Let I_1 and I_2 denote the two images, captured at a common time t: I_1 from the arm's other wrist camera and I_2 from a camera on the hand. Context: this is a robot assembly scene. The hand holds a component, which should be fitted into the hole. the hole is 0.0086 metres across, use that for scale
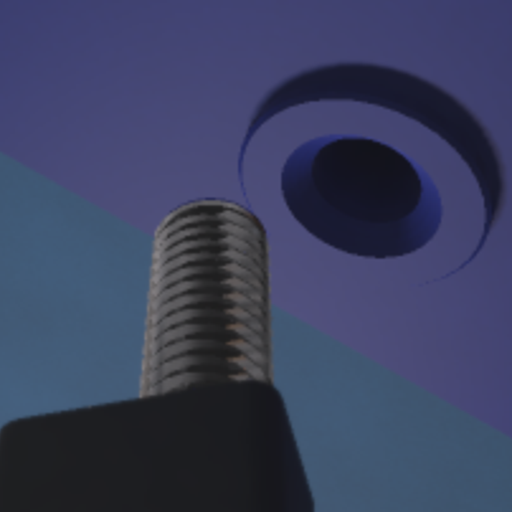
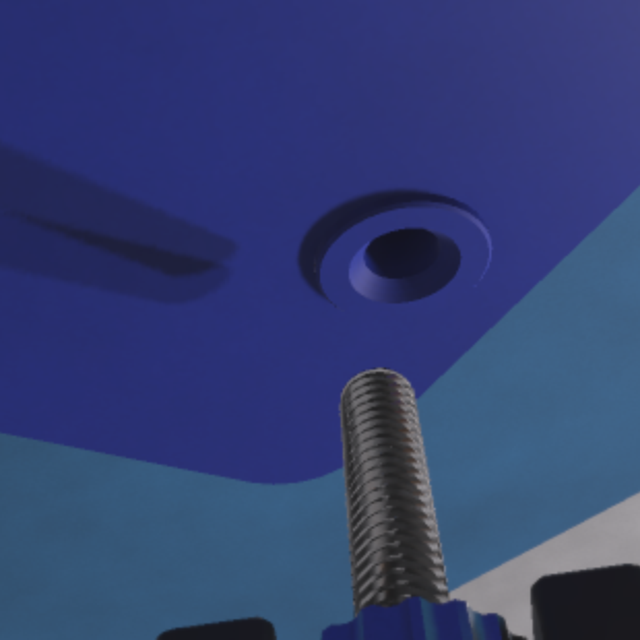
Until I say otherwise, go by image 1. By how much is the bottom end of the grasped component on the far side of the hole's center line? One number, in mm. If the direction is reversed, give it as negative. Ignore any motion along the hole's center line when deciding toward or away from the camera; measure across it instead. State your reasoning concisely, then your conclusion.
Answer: Image 1: tip at [211, 240], hole at [360, 198]
Image 2: tip at [376, 397], hole at [405, 266]
Let g be the gap along the axis, d the offset away from image 1's camera, and s the offset to the right in image 1
s ≈ -8.7 mm
In image 1 it looks 6.2 mm out along the axis: 0.71 g + 0.7 d + 0.05 s = 6.2
In image 2 it looks -5.8 mm across the axis (right is positive): 0.83 d + 0.56 s = -5.8
Solving: g = 10.4 mm, d = -1.1 mm
So: -1.1
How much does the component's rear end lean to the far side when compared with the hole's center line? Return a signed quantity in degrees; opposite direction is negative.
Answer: -12
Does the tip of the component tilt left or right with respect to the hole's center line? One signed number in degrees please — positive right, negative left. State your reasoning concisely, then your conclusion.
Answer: Tip at [211, 240]
10 mm back along its center line: [208, 346]
If it were straight, that would be at [158, 354]
The difference has a component of 43.8 px right
At about 16.19 px/mm, that's 43.8 / 16.19 = 2.7 mm
Its rear end leans asin(2.7 / 10) = 16° that way, so its tip points left
So: -16
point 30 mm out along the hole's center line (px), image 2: [466, 546]
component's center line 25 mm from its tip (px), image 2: [401, 604]
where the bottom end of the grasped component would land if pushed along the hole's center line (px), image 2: [363, 314]
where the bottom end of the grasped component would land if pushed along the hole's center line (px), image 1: [256, 143]
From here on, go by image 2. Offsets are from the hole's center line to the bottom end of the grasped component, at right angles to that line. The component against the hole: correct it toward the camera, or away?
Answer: toward the camera
